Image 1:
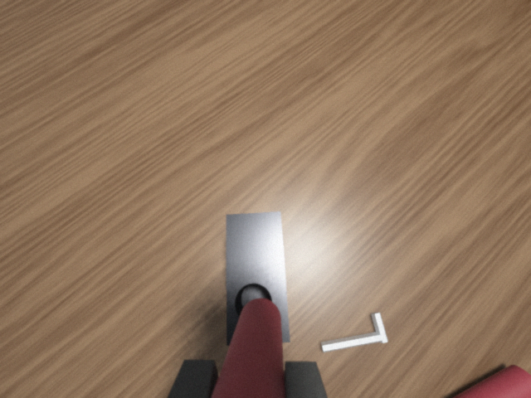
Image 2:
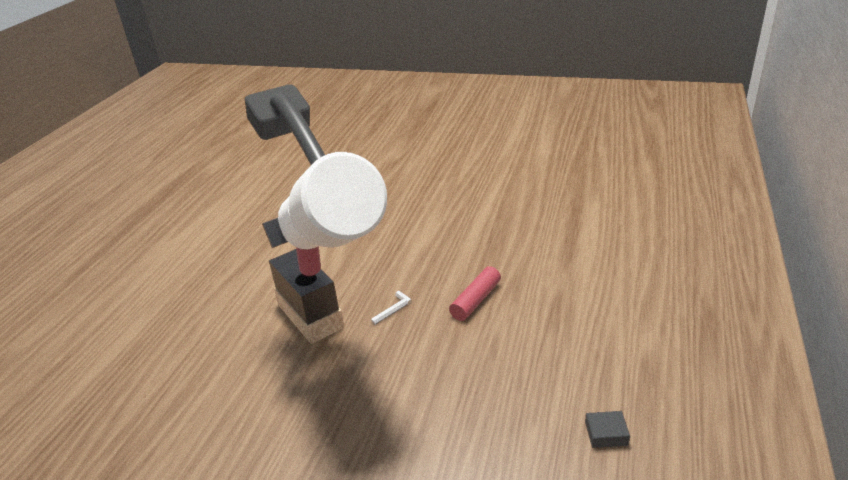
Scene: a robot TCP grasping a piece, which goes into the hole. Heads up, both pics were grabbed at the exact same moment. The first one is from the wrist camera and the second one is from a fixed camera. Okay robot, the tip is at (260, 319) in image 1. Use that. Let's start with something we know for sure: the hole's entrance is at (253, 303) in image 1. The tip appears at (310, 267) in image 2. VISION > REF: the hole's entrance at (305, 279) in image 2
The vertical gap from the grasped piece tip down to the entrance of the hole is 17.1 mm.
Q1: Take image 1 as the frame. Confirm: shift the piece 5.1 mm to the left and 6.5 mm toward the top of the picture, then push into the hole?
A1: No. Swing the piece's rear end 14.3° toward the top of the picture, pivoting on its tip. Then make that move, and push it straight in.
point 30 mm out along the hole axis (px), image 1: (249, 308)
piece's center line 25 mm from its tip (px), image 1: (257, 342)
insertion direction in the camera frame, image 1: [0.02, 0.31, 0.95]
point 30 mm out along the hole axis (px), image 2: (300, 255)
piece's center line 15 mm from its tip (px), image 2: (308, 257)
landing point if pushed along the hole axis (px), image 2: (313, 280)
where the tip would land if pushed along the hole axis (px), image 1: (261, 314)
